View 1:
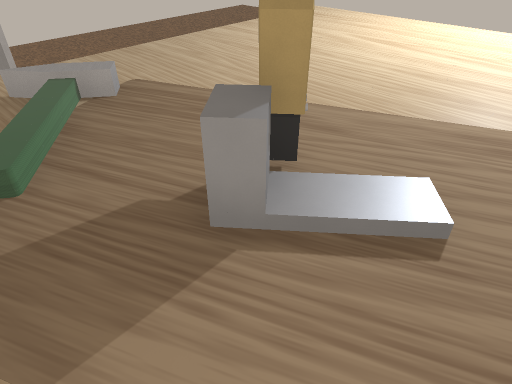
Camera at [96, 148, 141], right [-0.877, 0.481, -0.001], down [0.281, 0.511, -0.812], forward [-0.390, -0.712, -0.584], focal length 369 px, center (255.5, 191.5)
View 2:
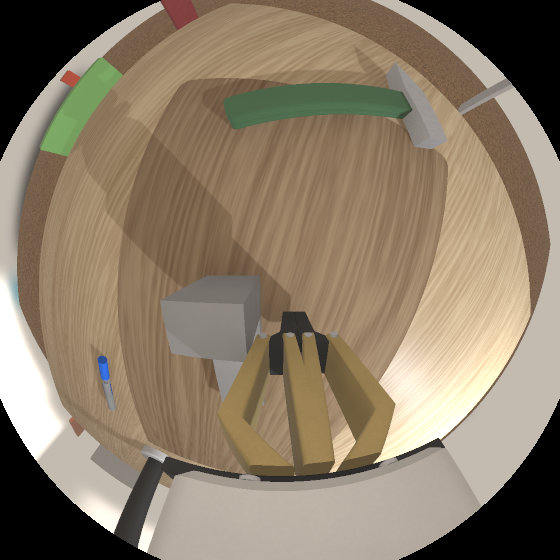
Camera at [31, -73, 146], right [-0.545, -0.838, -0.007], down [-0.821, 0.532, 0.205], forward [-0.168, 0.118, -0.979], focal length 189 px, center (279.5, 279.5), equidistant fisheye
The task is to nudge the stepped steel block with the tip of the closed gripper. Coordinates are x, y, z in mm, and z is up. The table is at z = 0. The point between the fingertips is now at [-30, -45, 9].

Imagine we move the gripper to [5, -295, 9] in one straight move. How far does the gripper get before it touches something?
All the way

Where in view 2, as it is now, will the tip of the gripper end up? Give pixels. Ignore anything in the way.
[460, 167]

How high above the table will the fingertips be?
9 mm
